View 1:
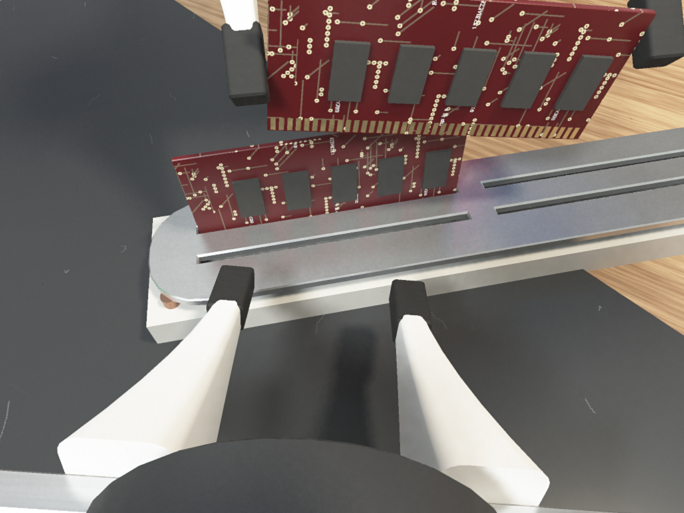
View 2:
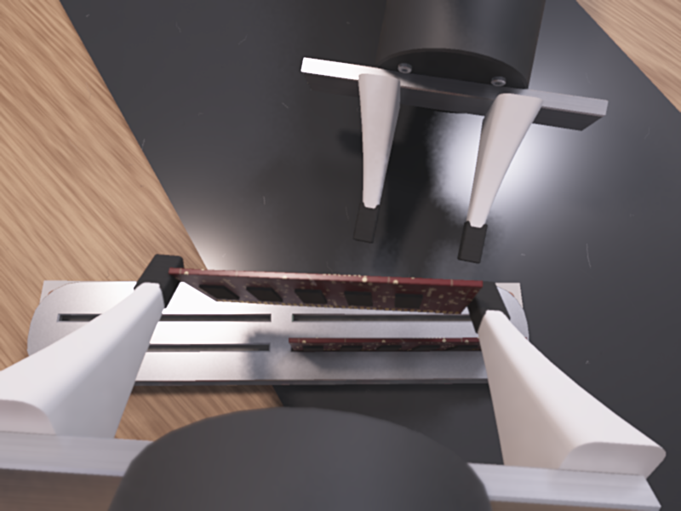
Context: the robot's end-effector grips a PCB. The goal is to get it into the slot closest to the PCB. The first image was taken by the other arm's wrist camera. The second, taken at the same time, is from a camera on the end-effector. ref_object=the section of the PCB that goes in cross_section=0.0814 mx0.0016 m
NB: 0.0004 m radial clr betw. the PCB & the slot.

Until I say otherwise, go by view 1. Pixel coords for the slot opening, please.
x=336, y=236
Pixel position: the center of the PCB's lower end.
x=429, y=133
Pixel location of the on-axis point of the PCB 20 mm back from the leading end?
x=452, y=62
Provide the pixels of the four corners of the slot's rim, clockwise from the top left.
x=202, y=255, x=463, y=213, x=466, y=218, x=202, y=262
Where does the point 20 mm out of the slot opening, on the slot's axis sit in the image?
x=333, y=189
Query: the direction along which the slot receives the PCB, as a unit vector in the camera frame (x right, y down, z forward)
[0.04, 0.61, 0.79]
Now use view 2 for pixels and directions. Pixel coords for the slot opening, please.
x=394, y=318
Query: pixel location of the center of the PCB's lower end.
x=334, y=305
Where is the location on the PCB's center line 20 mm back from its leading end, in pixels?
x=326, y=290
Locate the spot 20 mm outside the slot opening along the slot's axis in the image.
x=403, y=309
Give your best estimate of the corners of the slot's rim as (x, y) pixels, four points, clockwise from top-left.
x=295, y=314, x=489, y=315, x=490, y=321, x=295, y=320
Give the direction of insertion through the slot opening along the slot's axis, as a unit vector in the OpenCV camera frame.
[-0.06, 0.29, 0.95]
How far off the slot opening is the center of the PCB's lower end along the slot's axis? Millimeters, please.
33.3 mm
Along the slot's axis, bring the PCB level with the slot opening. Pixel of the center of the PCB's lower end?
x=331, y=320
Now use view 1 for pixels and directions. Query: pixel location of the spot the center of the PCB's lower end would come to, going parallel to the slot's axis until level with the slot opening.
x=418, y=221
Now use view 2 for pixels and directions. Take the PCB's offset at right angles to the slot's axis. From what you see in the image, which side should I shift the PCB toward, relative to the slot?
The right
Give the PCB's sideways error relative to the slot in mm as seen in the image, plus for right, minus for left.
-25.6 mm
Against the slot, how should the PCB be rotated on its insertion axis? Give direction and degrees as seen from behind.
Anticlockwise 4°
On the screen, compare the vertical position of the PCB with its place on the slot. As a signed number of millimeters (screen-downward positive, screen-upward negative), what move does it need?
-1.2 mm
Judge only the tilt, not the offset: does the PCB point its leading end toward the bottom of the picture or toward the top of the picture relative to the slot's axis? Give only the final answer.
Down
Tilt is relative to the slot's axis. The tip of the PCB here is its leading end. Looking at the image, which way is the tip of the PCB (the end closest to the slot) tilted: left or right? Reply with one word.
right
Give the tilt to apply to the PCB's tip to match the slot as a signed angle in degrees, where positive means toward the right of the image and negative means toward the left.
-9°
